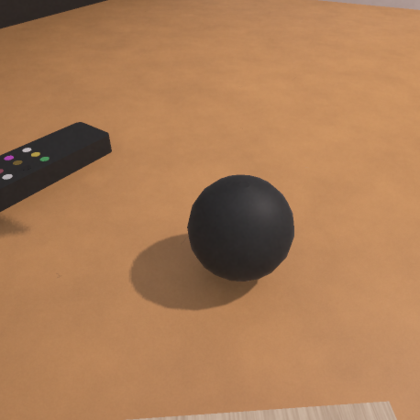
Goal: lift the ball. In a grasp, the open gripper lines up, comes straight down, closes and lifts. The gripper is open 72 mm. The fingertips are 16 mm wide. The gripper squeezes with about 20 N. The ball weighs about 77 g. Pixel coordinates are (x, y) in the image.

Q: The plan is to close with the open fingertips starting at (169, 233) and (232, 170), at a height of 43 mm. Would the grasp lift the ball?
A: No.
